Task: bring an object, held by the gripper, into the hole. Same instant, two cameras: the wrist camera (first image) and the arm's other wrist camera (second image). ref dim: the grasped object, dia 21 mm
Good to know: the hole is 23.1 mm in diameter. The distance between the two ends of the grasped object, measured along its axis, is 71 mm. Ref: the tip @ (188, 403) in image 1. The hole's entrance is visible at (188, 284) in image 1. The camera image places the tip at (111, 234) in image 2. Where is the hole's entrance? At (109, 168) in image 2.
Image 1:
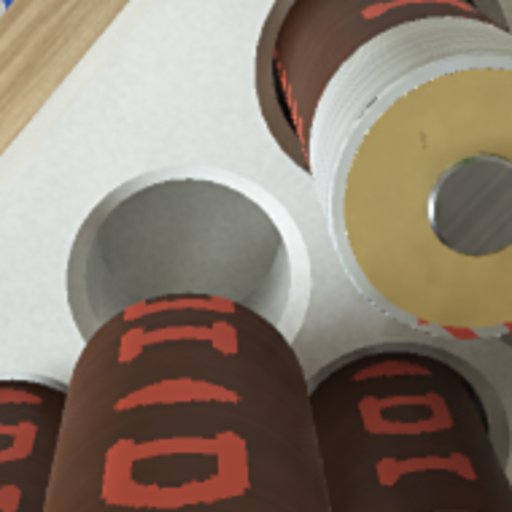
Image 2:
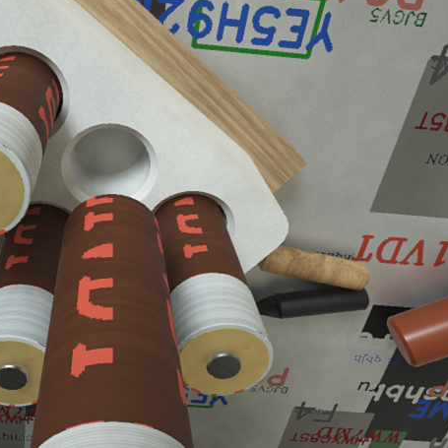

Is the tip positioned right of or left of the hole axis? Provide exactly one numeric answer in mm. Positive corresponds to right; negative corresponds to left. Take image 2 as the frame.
0.6
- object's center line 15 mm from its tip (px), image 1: (187, 485)
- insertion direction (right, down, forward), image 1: [-0.02, -0.35, 0.94]
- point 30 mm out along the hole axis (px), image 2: (109, 227)
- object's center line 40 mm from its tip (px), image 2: (111, 386)
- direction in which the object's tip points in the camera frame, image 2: [0.00, -0.46, 0.89]
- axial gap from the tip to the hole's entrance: 32.9 mm
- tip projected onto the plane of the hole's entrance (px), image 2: (111, 168)
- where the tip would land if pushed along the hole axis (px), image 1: (188, 279)
